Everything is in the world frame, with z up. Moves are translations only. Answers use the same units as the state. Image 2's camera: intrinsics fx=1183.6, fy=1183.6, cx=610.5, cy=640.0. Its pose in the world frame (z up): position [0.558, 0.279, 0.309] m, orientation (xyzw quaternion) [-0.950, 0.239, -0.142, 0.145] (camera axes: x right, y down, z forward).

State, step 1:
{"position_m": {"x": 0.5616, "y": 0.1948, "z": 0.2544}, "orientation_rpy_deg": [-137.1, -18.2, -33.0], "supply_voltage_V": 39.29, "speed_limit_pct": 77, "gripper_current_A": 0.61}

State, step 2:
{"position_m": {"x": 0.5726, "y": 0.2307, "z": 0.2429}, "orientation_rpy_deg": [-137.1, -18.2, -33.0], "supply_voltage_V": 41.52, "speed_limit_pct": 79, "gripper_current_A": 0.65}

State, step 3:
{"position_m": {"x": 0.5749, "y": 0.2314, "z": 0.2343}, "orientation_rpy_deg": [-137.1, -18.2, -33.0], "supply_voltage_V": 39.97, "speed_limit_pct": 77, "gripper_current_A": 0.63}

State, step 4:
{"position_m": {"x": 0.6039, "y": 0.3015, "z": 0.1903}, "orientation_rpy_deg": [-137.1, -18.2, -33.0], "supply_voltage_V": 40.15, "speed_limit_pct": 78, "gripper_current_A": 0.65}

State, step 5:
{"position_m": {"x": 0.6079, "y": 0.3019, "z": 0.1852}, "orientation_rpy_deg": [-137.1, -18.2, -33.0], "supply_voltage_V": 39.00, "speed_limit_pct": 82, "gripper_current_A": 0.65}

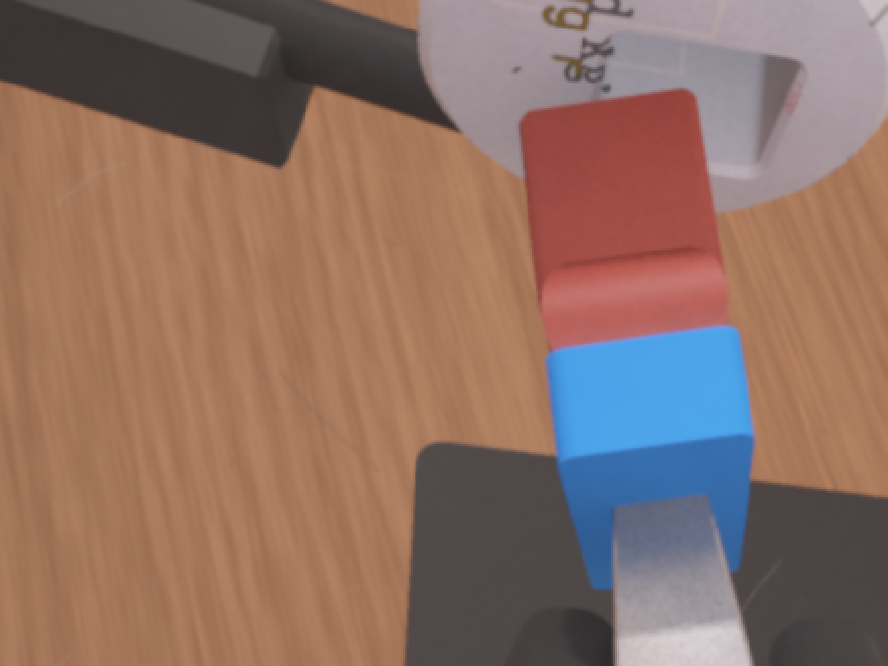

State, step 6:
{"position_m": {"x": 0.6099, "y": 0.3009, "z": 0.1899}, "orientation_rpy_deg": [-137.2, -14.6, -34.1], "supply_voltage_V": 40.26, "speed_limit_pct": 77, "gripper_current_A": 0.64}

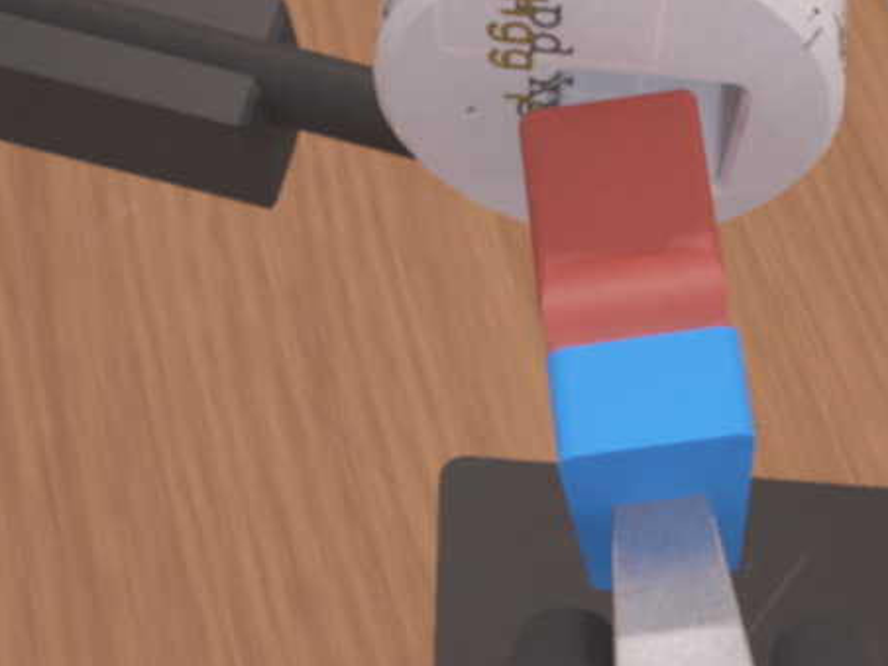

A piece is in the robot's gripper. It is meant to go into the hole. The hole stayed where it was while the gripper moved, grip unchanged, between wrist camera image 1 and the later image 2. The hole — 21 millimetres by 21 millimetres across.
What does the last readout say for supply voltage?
40.26 V

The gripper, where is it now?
{"x": 0.6099, "y": 0.3009, "z": 0.1899}
